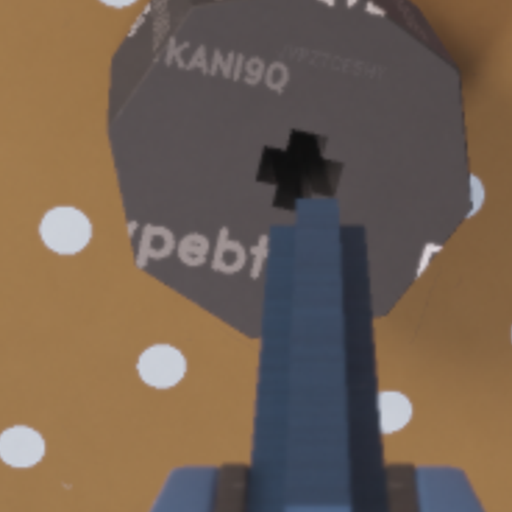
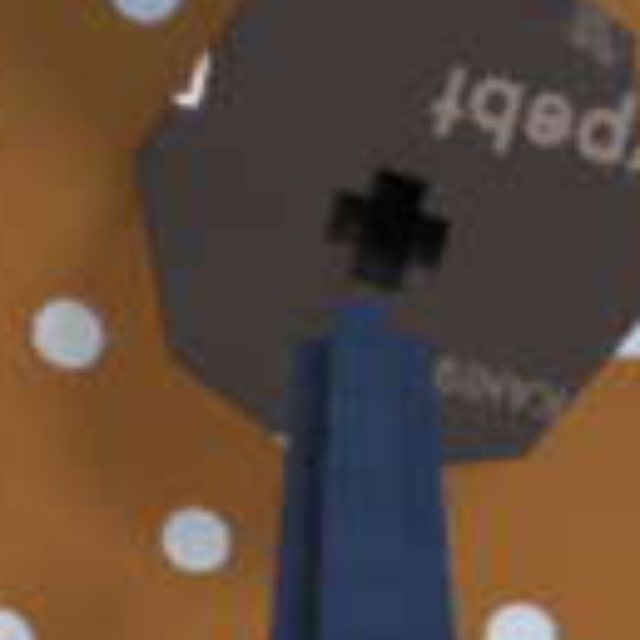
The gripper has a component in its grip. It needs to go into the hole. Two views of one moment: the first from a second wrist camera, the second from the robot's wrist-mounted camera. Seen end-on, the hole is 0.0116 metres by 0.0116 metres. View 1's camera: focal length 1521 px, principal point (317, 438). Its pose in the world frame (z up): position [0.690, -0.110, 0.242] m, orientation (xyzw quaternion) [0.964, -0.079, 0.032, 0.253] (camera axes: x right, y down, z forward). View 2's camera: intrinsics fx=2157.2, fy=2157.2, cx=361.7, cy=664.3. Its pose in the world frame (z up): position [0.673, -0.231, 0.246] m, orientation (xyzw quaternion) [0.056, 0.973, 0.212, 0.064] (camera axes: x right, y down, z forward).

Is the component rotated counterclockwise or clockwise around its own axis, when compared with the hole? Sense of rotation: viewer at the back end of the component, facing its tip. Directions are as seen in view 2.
counterclockwise

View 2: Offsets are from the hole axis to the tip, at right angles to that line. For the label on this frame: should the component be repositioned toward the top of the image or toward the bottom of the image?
Top

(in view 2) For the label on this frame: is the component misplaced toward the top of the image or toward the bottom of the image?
Bottom

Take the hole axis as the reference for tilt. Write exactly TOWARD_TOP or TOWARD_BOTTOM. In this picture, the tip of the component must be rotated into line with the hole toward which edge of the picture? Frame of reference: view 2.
TOWARD_BOTTOM

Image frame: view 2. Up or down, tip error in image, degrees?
Up 2°

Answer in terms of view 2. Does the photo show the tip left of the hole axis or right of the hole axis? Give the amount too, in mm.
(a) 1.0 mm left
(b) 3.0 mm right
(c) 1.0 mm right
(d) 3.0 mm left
c

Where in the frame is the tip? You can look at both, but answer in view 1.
(317, 244)

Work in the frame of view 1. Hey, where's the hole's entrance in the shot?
(299, 172)

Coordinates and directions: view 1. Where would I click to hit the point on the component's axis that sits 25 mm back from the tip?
(317, 326)

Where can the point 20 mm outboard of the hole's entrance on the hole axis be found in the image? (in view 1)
(313, 223)

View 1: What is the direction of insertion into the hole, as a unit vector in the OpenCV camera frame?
[-0.10, -0.48, 0.87]

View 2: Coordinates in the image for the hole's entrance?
(387, 230)

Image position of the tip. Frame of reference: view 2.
(362, 367)

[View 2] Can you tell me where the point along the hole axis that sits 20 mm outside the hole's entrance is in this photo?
(367, 283)

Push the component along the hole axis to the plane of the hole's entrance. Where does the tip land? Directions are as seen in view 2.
(398, 262)

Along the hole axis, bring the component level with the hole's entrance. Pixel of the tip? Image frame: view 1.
(292, 150)
